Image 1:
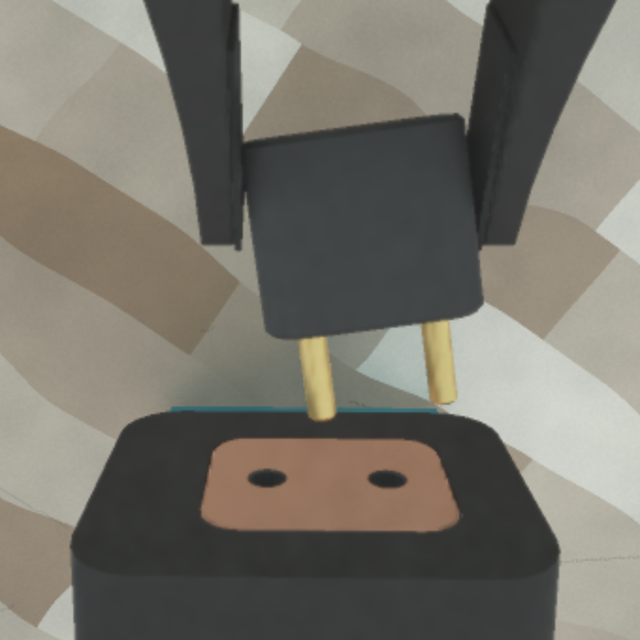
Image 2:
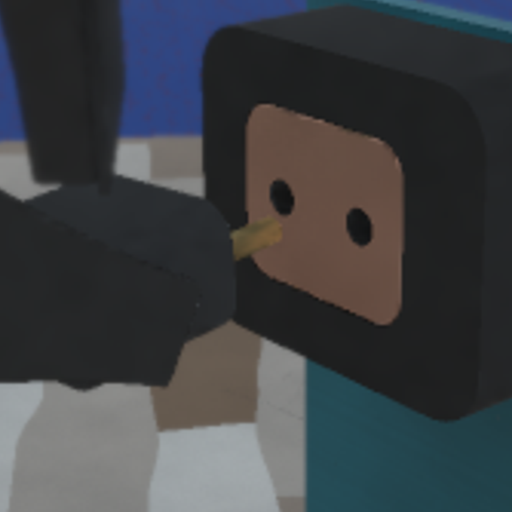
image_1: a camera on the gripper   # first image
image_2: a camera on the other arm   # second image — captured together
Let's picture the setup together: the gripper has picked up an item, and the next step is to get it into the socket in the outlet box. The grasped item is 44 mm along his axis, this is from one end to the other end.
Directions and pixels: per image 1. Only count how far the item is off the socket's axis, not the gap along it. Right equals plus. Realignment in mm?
-8.5 mm
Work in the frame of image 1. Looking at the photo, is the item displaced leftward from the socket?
No
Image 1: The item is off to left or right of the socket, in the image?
Right
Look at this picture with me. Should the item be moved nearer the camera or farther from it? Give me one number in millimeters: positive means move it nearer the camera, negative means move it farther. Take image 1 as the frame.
+1.1 mm
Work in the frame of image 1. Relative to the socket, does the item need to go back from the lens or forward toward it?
Forward toward the lens, 1.1 mm.
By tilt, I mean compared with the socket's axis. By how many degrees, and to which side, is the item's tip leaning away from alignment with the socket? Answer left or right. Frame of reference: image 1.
8 degrees, right
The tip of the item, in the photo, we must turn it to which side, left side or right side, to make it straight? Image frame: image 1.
left
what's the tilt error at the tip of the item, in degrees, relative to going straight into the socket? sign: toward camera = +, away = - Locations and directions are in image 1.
+2°
